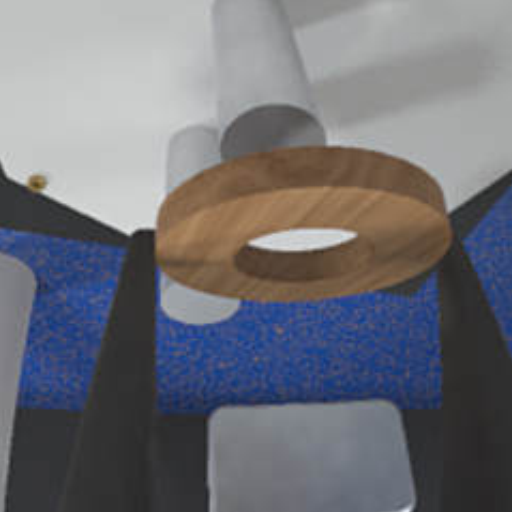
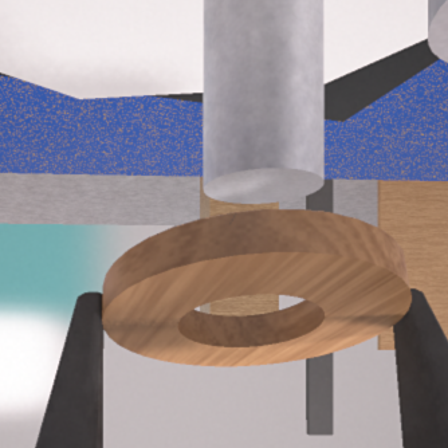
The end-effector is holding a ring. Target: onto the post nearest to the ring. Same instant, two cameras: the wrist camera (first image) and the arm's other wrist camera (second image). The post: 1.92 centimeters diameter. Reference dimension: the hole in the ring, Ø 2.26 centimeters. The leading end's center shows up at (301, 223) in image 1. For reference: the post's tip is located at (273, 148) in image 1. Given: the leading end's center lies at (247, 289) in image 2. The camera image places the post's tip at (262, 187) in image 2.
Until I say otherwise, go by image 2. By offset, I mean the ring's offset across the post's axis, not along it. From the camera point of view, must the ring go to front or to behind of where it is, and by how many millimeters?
To behind, 2 mm
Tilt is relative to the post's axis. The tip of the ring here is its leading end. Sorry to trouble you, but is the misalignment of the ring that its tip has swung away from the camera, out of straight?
Yes
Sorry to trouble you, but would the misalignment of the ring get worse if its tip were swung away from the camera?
Yes
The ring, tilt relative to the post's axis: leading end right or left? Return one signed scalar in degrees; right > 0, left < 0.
-4
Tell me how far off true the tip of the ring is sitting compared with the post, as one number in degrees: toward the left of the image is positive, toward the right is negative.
4°
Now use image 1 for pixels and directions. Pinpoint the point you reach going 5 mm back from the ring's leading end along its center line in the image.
(304, 252)
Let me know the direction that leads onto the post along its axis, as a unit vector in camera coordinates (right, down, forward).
[-0.02, -0.80, 0.60]
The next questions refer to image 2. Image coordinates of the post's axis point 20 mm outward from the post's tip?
(262, 310)
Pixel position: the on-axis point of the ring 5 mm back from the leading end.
(249, 318)
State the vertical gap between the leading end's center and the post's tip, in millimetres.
17
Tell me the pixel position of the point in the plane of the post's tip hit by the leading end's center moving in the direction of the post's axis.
(247, 184)
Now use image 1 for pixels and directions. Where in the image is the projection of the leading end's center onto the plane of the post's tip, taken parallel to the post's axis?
(288, 156)
